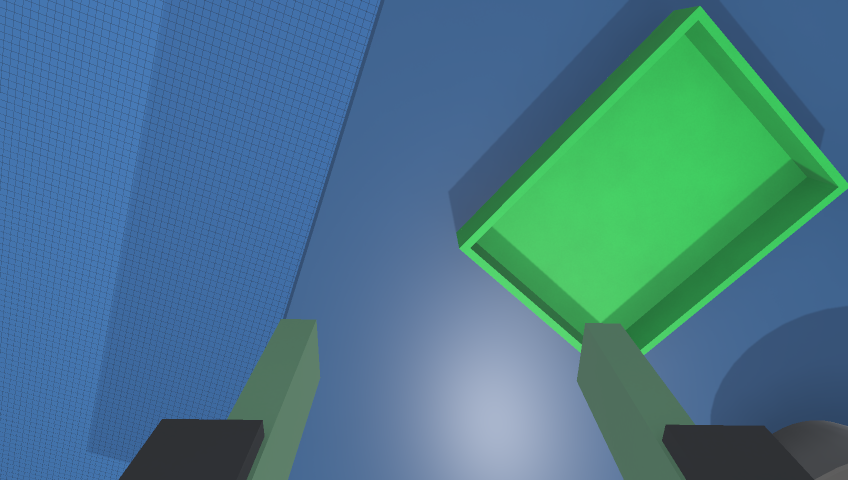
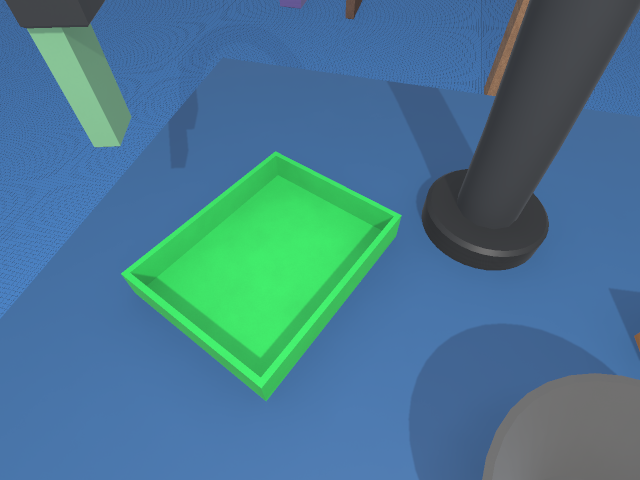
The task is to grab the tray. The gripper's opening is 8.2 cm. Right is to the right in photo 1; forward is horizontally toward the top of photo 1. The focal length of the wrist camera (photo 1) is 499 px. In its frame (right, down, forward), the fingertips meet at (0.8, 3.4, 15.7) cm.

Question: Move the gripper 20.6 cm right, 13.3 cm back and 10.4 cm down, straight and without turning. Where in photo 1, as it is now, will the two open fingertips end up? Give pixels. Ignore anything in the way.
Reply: (710, 442) and (845, 444)

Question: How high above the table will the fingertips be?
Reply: 2.2 cm

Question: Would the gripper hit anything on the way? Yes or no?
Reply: Yes

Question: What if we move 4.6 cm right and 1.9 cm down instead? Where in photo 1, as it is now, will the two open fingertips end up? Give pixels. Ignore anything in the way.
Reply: (461, 317) and (695, 320)

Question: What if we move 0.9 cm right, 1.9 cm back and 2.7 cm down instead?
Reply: (359, 353) and (576, 356)

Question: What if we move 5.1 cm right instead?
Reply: (480, 347) and (740, 350)

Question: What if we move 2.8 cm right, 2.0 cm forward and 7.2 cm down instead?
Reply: (412, 217) and (600, 220)
